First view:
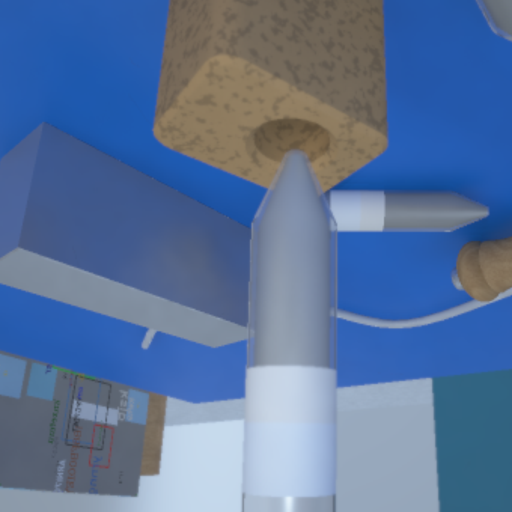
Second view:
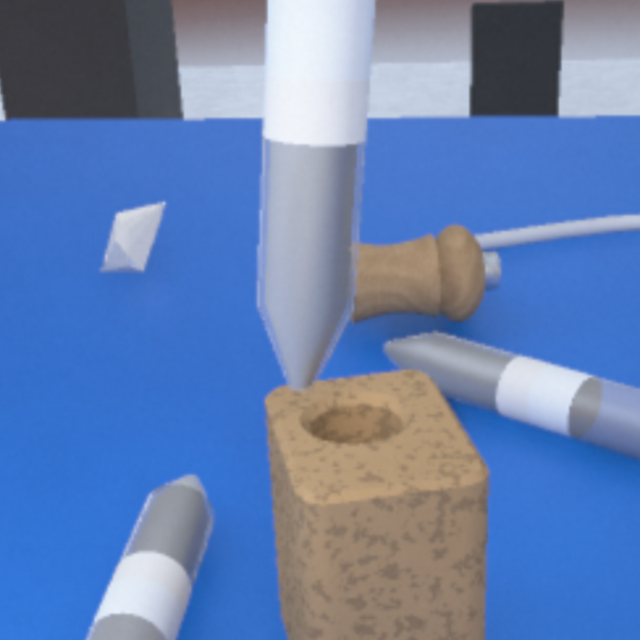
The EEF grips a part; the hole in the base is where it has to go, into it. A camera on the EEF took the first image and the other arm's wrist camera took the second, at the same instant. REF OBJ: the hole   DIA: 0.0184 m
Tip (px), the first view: (296, 154)
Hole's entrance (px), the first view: (291, 148)
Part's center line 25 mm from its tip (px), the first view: (293, 268)
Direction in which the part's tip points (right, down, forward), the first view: [0.02, -0.98, 0.19]
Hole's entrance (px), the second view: (355, 416)
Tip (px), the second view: (301, 388)
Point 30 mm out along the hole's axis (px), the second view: (351, 273)
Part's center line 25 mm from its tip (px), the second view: (307, 257)
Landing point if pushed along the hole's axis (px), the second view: (304, 440)
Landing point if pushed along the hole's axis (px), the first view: (297, 111)
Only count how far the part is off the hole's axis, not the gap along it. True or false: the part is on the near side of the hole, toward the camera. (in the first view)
True
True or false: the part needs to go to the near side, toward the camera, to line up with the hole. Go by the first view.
False
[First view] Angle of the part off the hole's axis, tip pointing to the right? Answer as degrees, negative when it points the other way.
0
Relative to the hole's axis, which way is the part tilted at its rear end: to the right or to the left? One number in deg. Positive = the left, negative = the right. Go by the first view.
0
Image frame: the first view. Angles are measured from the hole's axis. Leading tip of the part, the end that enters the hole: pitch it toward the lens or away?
Away
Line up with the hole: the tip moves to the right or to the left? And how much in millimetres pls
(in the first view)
1.0 mm left
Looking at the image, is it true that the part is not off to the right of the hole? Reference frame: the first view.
No
